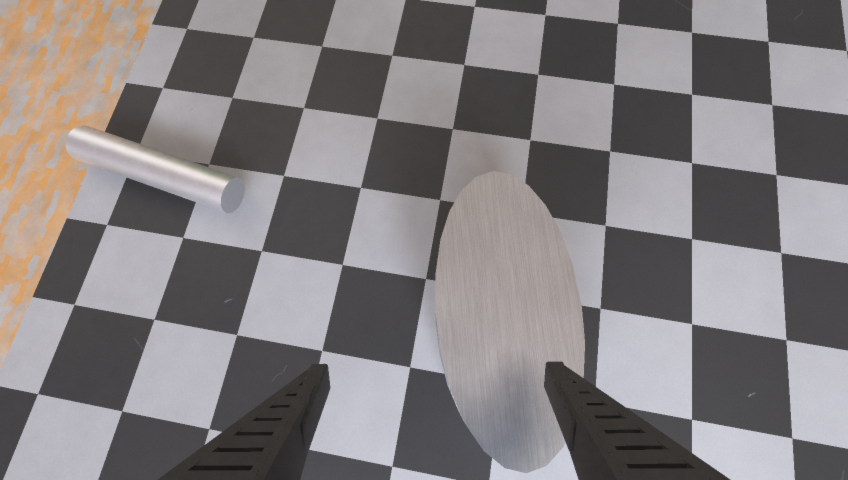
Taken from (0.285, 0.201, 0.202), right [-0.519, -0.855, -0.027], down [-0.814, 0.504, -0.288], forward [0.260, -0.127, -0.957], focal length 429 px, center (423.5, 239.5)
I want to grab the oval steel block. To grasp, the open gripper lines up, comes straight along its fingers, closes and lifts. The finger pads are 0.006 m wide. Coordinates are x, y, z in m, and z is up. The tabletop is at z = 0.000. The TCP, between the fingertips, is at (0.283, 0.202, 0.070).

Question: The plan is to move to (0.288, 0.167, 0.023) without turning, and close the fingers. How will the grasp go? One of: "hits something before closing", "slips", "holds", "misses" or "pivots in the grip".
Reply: holds

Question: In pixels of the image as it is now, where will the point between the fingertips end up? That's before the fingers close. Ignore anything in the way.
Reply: (502, 317)

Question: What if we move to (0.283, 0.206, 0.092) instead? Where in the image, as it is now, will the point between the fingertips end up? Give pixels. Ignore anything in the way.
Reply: (423, 384)

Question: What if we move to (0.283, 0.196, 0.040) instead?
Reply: (450, 365)
